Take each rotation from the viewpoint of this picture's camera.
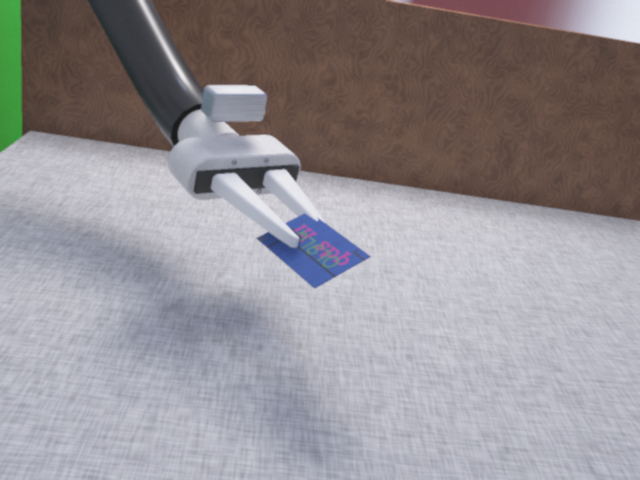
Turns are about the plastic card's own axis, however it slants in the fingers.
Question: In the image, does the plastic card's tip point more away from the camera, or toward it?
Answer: Toward
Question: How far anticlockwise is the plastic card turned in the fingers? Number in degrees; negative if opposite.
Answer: 21
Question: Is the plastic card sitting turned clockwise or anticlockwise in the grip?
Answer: Anticlockwise
